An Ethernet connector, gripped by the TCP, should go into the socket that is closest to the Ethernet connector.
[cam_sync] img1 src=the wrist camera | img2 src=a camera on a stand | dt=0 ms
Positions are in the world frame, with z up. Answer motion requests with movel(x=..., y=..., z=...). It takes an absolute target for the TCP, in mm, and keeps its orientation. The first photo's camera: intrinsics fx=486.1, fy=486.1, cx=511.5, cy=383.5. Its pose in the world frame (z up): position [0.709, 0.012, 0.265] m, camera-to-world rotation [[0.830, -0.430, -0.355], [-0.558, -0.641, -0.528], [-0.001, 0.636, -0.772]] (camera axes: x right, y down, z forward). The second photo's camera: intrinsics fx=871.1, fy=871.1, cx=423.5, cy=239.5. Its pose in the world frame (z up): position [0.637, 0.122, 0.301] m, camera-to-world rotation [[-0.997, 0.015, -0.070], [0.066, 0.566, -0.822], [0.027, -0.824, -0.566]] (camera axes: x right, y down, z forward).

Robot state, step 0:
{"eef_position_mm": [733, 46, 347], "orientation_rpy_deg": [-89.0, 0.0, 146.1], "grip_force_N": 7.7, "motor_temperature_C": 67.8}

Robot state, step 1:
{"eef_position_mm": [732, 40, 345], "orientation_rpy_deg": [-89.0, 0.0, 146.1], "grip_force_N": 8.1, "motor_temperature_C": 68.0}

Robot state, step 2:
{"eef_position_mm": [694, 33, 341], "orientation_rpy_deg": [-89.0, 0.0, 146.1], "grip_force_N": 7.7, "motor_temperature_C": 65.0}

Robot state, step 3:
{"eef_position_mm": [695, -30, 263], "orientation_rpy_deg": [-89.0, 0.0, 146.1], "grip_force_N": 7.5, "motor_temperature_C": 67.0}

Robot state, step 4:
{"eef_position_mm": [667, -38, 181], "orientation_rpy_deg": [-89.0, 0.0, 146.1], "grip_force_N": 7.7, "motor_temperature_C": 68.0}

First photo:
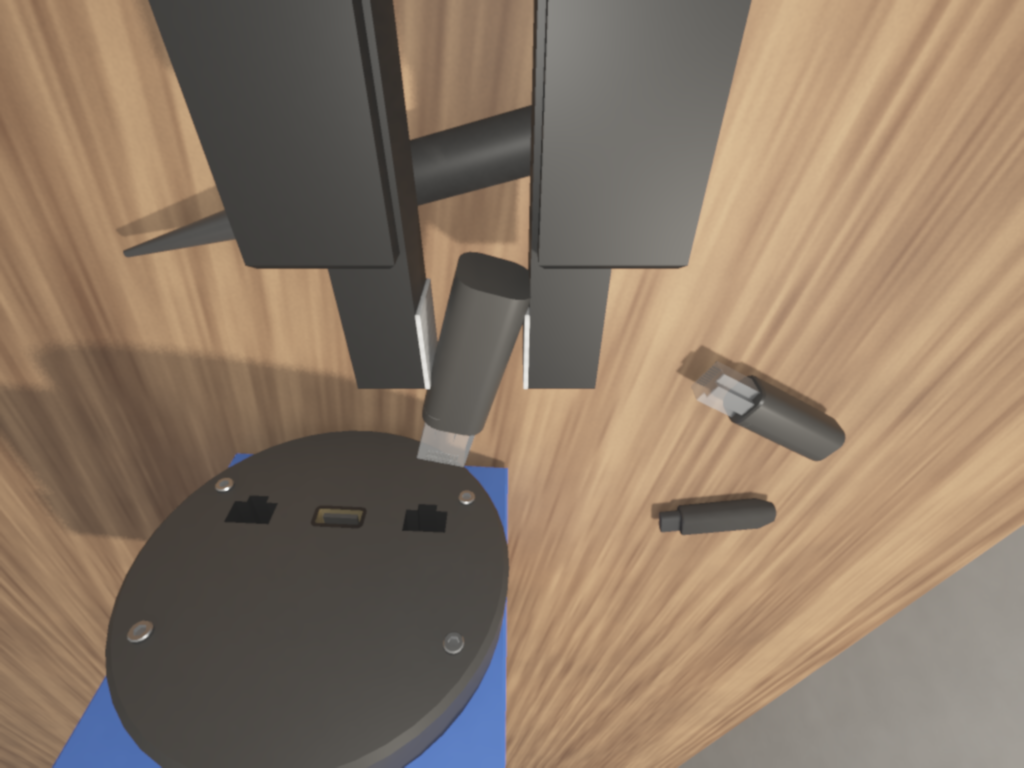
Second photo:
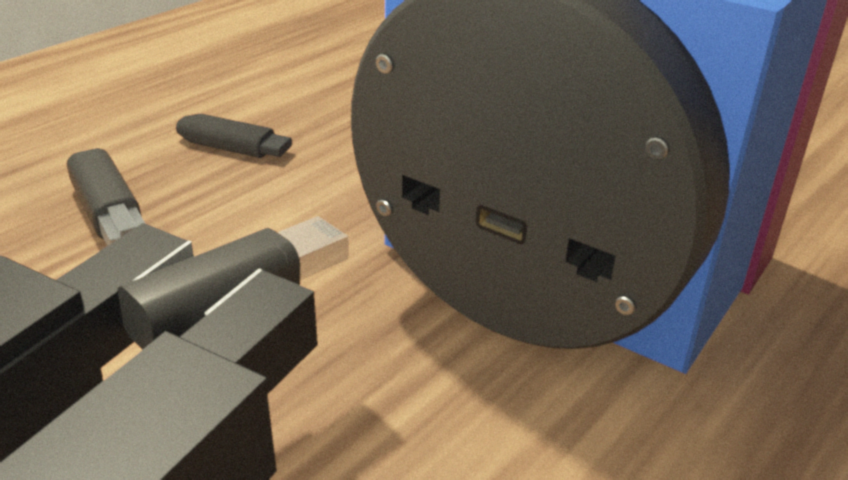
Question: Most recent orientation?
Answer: [-89.0, 0.0, 146.1]

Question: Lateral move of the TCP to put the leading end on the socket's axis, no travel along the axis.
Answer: movel(x=663, y=-35, z=181)

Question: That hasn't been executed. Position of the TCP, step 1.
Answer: [732, 40, 345]

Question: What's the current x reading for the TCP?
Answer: 667
